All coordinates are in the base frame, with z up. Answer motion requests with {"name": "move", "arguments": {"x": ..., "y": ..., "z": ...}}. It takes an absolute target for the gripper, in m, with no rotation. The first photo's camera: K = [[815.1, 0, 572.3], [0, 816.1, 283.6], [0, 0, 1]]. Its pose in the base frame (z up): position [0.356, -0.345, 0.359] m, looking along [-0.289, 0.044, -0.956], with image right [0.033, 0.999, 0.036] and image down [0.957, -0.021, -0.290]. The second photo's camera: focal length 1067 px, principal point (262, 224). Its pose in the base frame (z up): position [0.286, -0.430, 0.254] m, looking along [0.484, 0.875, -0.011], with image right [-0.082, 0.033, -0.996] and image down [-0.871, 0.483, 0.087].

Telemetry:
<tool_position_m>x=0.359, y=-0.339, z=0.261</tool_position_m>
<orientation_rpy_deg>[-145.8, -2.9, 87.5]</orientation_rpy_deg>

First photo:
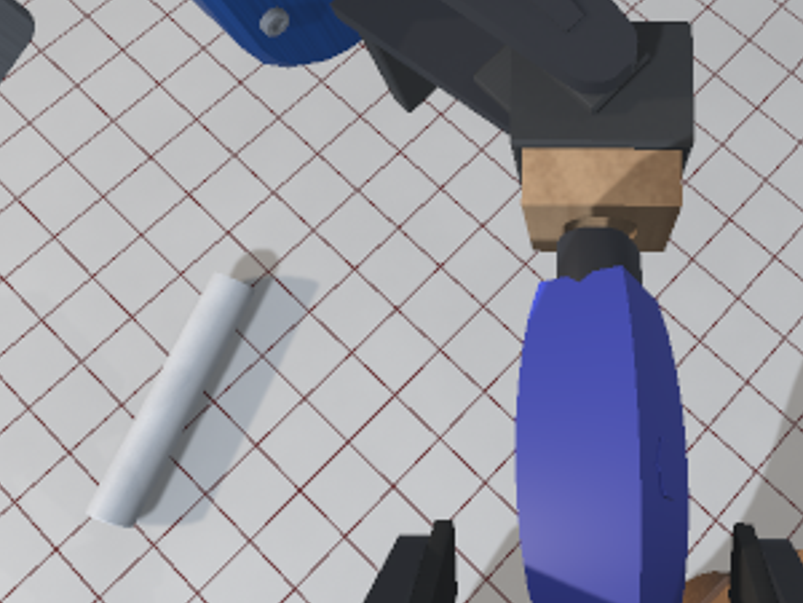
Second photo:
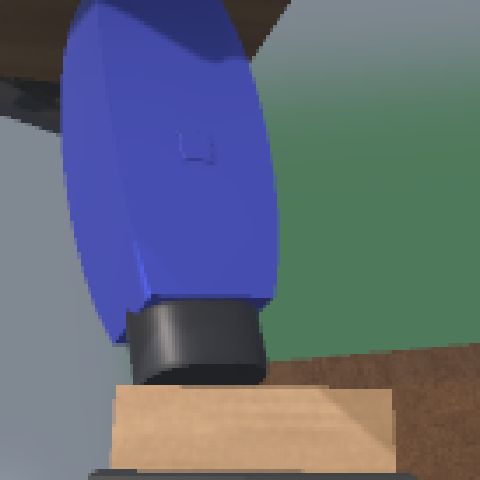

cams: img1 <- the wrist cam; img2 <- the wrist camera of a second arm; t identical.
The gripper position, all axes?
x=0.359, y=-0.339, z=0.261
